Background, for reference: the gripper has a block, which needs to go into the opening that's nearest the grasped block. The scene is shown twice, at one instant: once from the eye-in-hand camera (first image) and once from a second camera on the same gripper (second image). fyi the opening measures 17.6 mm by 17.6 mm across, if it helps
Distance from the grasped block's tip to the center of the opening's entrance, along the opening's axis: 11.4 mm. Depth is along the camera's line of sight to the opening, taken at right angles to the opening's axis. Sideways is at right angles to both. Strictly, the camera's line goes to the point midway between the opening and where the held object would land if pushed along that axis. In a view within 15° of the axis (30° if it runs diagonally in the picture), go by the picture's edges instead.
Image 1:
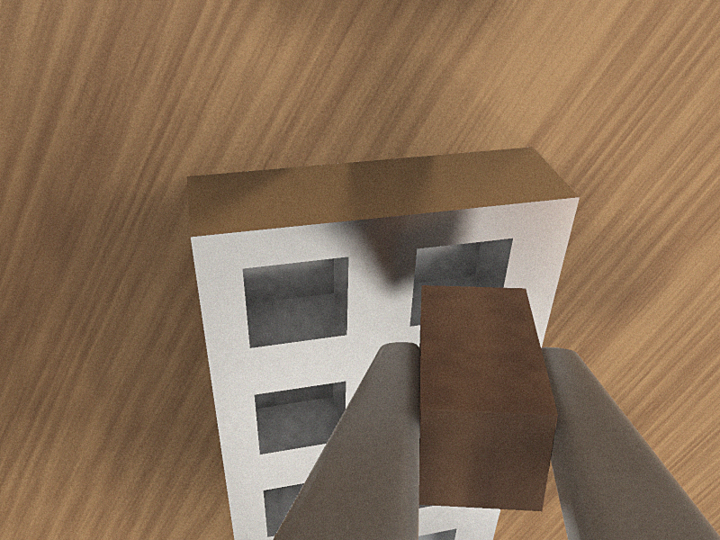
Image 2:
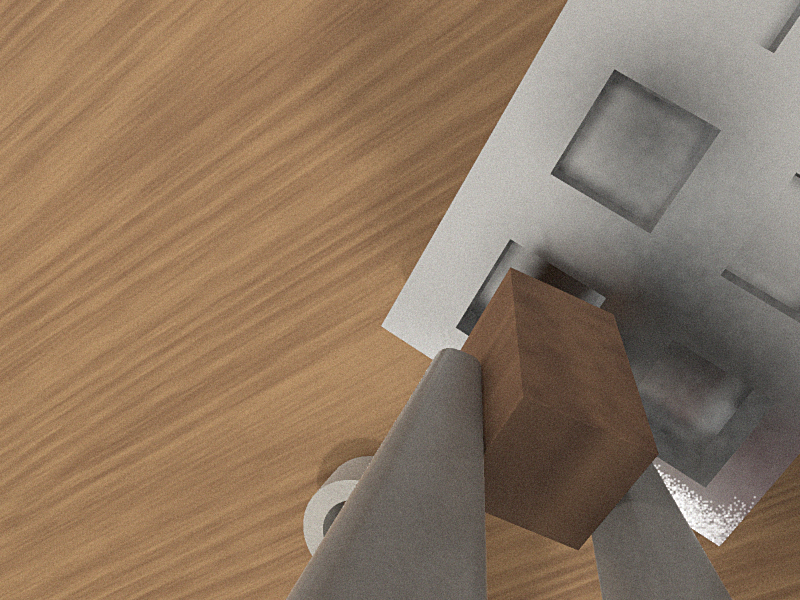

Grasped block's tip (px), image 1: (470, 329)
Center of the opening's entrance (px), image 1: (460, 283)
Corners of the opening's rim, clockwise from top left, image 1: (417, 249), (513, 238), (498, 314), (409, 326)
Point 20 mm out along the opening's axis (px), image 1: (502, 360)
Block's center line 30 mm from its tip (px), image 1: (483, 458)
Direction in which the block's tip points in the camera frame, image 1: [0.08, -0.48, 0.87]
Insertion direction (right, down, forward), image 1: [-0.23, -0.59, 0.78]
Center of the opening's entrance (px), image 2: (528, 313)
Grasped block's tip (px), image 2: (533, 335)
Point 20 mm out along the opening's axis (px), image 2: (508, 347)
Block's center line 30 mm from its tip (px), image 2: (551, 473)
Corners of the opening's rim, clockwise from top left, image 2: (510, 238), (606, 298), (546, 385), (455, 327)
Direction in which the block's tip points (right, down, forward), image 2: [0.08, -0.48, 0.87]
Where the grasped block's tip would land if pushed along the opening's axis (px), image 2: (542, 316)
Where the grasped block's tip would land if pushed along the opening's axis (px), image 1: (448, 288)
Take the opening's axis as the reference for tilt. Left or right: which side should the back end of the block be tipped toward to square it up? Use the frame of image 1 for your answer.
Right
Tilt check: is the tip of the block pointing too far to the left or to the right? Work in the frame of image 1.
right
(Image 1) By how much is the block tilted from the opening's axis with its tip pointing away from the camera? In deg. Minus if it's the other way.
16
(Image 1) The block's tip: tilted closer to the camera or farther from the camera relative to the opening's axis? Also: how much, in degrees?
Farther, 16°
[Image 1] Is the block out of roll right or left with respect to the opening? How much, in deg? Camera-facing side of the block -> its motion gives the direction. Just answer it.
Left, 2°
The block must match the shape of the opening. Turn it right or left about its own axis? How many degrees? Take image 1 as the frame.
Right, 2°
